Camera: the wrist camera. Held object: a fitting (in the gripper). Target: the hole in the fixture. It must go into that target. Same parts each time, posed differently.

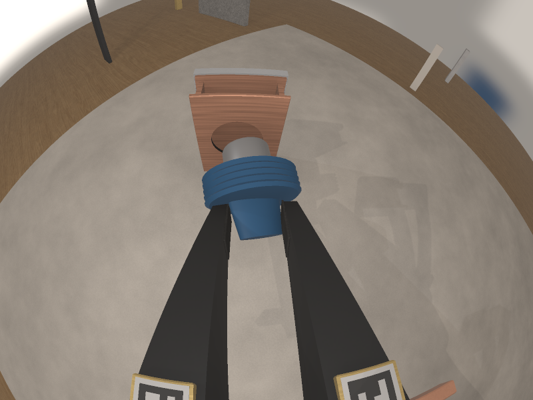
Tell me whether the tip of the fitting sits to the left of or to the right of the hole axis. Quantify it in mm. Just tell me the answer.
5 mm right
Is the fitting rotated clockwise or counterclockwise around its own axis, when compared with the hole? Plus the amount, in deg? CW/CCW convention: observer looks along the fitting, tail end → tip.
21.3° clockwise
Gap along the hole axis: 8 mm

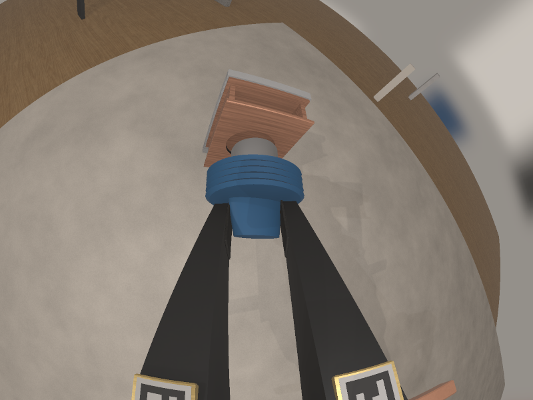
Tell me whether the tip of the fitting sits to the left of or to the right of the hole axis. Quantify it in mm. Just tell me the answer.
3 mm right
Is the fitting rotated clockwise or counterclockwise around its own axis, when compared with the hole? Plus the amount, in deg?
0.3° counterclockwise
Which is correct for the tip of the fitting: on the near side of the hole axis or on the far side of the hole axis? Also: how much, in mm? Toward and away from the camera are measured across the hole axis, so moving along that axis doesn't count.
6 mm to the near side
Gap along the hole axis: 8 mm

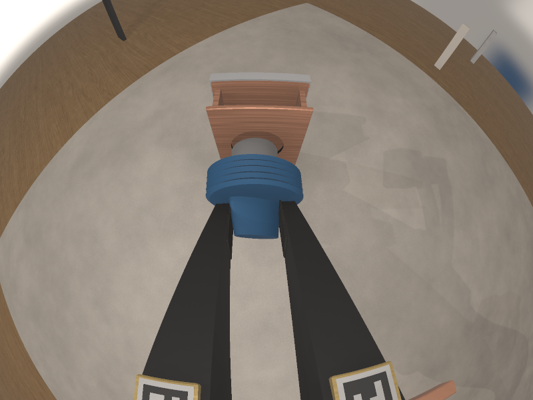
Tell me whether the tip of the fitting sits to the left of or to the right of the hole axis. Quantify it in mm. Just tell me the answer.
2 mm left
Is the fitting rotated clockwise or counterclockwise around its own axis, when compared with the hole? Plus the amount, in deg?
27.4° clockwise
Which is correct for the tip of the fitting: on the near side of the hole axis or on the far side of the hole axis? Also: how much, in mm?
2 mm to the far side
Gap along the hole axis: 2 mm
